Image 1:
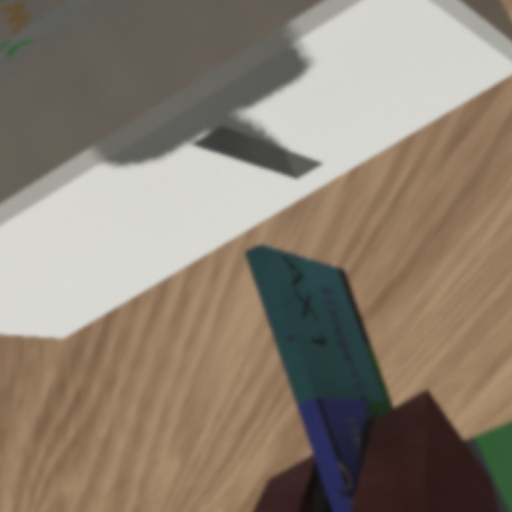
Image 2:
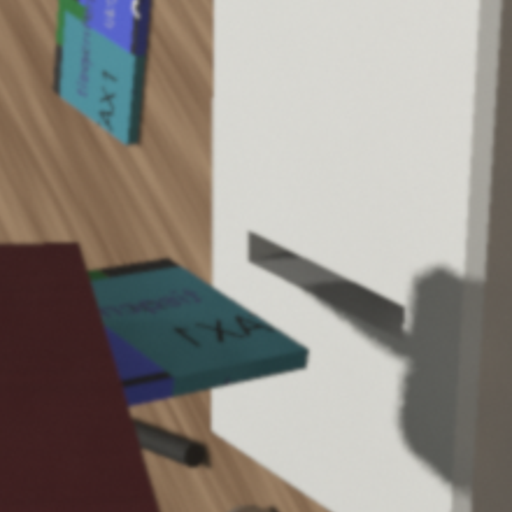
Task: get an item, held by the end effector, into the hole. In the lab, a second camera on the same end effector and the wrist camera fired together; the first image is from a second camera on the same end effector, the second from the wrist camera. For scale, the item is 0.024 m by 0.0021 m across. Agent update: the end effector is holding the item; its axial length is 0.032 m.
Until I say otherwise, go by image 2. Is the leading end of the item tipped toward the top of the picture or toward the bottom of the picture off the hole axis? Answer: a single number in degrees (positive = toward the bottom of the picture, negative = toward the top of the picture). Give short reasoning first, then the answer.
Leading end at (235, 309)
10 mm back along its center line: (155, 324)
If it were straight, that would be at (155, 333)
The difference has a component of 8.2 px toward the top of the picture
At about 10.09 px/mm, that's 8.2 / 10.09 = 0.8 mm
Its back end leans asin(0.8 / 10) = 5° that way, so its leading end points toward the bottom of the picture
Answer: 5

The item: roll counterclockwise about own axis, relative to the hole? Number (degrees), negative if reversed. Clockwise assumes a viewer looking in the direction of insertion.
-3

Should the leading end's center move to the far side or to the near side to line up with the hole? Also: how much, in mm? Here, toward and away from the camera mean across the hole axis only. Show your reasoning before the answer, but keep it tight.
Image 2: leading end at (235, 309), hole at (321, 282)
Image 1: leading end at (297, 260), hole at (262, 154)
Let g be the gap along the axis, d the offset away from image 2's camera, and s the offset downward in image 2
s ≈ 0.2 mm
In image 2 it looks 9.3 mm out along the axis: 0.8 g + 0.6 d = 9.3
In image 1 it looks -1.3 mm across the axis (right is positive): 0.76 d + 0.65 s = -1.3
Solving: g = 13.0 mm, d = -1.9 mm
Answer: Far side, 1.9 mm

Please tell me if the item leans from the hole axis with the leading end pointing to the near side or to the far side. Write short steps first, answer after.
Leading end at (235, 309)
10 mm back along its center line: (155, 324)
If it were straight, that would be at (155, 333)
The difference has a component of 2.4 px to the near side
At about 5.13 px/mm, that's 2.4 / 5.13 = 0.5 mm
Its back end leans asin(0.5 / 10) = 3° that way, so its leading end points to the far side
Answer: Far side

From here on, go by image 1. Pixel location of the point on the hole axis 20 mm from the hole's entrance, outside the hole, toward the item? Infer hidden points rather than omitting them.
(336, 316)

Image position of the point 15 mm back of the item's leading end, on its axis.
(343, 391)

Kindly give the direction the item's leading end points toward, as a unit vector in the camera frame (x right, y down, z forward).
[-0.34, -0.92, 0.20]

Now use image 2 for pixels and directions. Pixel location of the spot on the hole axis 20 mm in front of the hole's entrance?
(169, 326)

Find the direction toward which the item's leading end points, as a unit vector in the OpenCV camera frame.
[0.85, -0.08, 0.52]

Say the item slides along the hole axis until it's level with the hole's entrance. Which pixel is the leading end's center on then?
(331, 281)

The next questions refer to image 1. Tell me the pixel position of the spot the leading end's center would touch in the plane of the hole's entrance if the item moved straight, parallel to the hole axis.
(250, 155)

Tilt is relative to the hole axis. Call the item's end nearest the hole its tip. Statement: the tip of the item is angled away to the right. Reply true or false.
true
